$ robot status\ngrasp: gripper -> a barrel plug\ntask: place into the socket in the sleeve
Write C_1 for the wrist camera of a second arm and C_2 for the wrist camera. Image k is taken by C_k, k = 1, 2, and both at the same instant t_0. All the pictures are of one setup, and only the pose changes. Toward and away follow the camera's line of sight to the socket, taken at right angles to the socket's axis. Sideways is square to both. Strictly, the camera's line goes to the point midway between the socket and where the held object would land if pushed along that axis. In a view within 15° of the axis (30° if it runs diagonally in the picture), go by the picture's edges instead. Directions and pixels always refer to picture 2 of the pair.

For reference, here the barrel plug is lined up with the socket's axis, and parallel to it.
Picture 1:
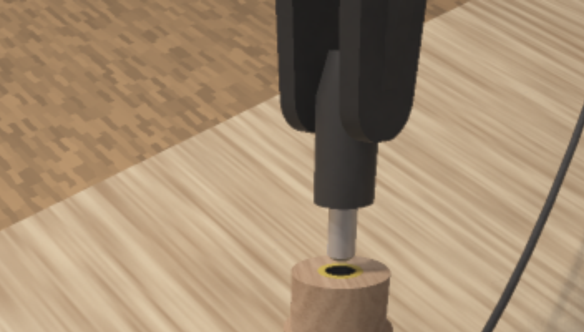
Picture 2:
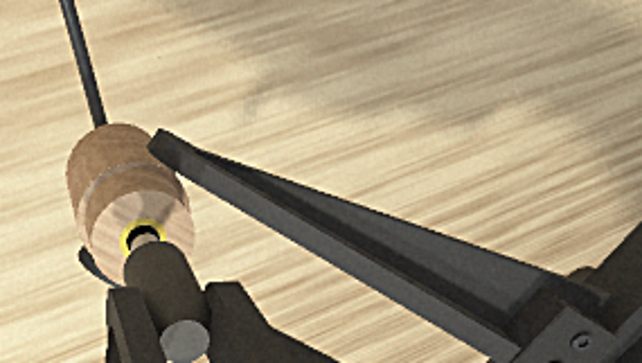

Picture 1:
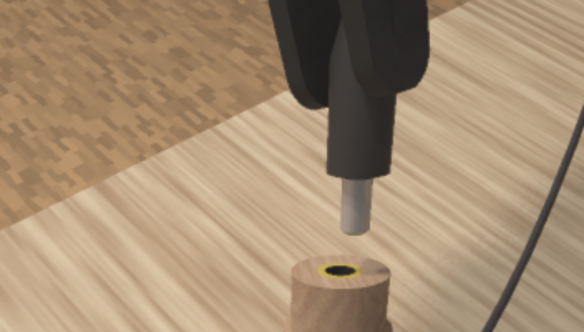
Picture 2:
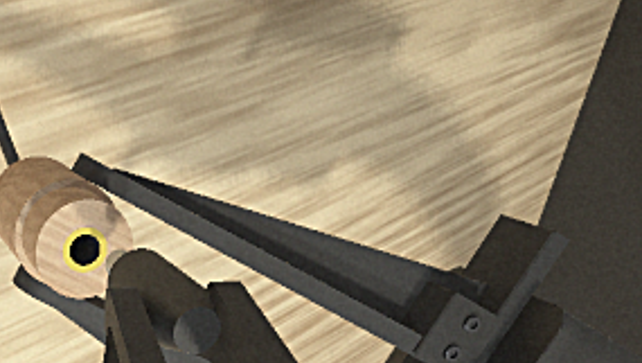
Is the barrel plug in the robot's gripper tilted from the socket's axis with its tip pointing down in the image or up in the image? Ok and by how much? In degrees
0.0°
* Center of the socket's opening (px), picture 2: (85, 250)
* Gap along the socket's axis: 8.5 mm

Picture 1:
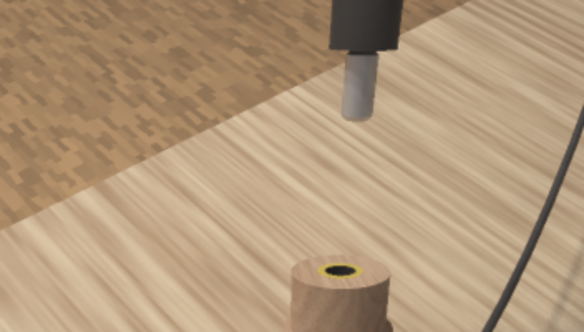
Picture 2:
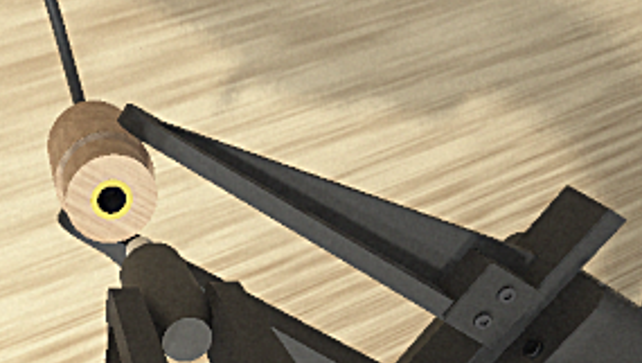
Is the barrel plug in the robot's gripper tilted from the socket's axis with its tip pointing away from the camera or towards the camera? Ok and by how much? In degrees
Away, 0.6°
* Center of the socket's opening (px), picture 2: (111, 199)
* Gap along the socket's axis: 27.9 mm

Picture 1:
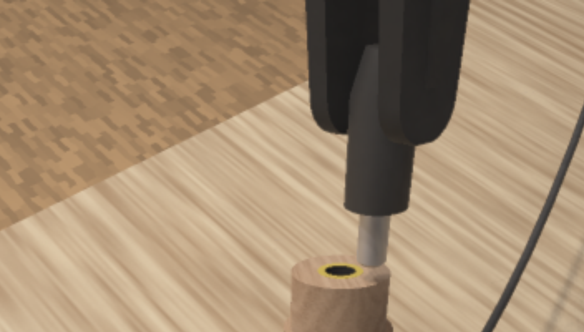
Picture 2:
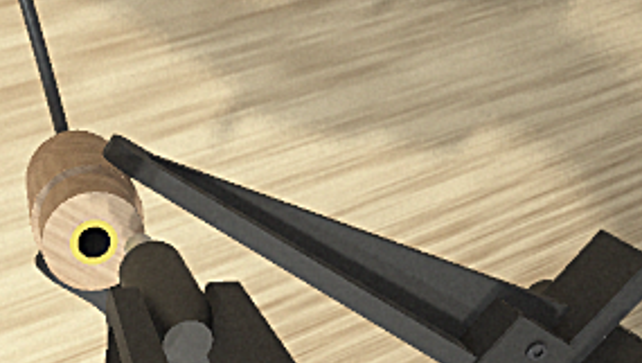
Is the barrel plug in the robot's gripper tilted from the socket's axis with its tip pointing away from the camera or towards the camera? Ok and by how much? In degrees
Towards, 3.0°
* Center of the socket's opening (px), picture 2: (93, 242)
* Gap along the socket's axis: 3.4 mm
